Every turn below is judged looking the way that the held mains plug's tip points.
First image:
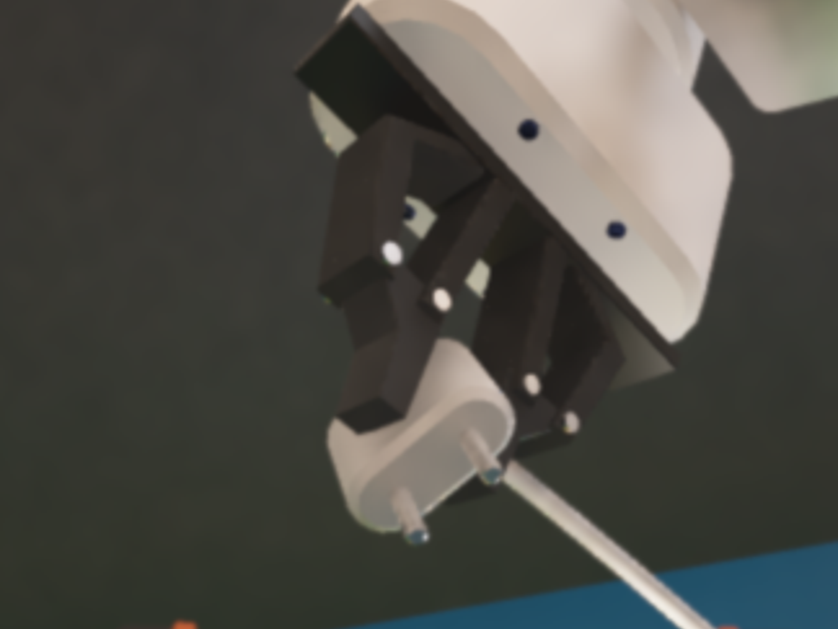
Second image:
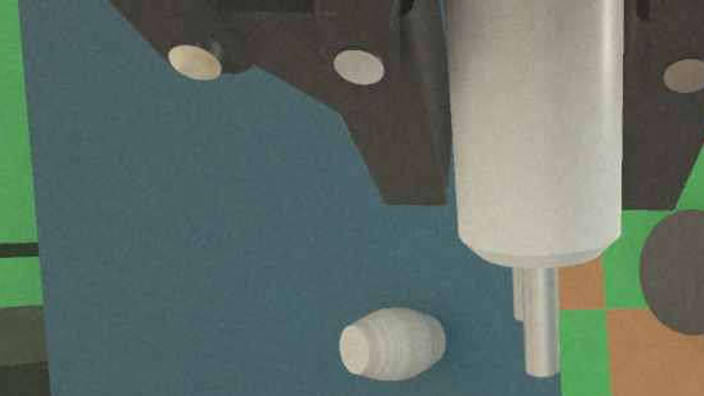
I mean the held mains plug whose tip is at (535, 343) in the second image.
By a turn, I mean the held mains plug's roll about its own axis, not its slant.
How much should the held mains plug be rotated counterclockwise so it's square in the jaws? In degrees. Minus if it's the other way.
-7

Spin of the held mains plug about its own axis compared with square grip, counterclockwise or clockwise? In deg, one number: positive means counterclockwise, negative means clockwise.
7
